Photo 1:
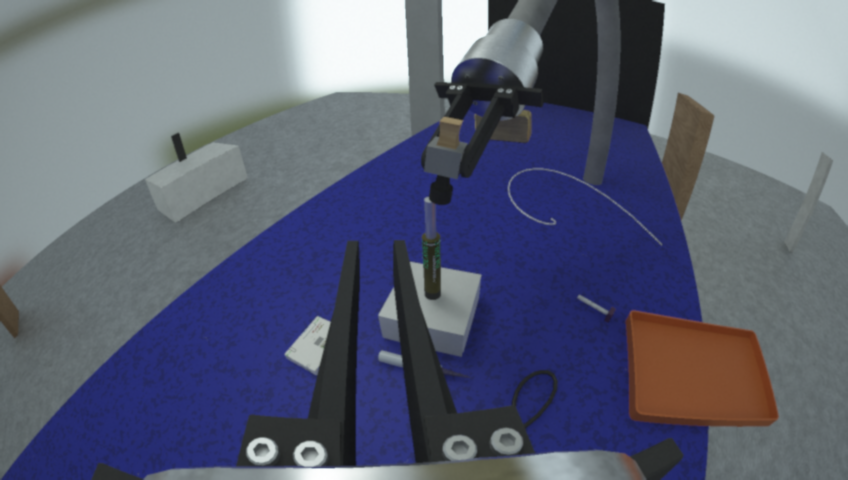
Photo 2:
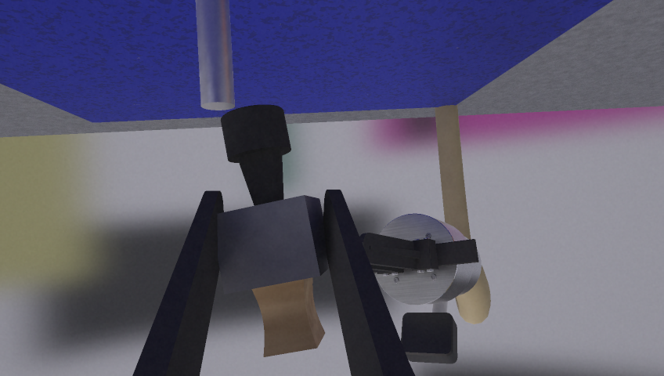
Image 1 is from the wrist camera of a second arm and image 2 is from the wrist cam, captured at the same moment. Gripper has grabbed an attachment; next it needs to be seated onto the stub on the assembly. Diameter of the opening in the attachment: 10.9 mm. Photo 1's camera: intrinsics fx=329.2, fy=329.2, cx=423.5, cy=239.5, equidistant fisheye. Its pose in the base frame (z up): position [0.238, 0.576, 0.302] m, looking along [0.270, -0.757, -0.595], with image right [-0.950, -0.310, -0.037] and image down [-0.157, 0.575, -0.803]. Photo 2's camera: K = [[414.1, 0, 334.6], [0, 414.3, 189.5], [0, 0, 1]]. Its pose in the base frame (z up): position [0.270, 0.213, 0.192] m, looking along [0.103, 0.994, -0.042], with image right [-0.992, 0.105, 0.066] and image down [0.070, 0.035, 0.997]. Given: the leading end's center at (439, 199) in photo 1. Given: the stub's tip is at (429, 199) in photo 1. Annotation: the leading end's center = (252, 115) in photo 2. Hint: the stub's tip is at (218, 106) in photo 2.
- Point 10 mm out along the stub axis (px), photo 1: (429, 189)
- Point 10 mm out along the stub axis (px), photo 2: (219, 138)
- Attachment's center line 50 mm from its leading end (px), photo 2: (282, 274)
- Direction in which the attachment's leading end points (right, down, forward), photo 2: [-0.20, -0.98, 0.08]
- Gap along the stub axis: 3 mm
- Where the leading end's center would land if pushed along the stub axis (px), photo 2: (251, 105)
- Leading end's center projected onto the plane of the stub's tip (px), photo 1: (439, 202)

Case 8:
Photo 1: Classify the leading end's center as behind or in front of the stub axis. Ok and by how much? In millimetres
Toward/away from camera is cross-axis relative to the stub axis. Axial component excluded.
In front, 5 mm

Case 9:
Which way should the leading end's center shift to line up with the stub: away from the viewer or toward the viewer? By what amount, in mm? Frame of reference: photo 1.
Away, 5 mm

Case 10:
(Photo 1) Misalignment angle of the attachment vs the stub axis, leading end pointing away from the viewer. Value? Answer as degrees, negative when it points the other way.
1

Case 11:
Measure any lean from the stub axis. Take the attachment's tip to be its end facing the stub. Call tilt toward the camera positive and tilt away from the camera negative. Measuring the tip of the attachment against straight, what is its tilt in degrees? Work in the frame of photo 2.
-4°
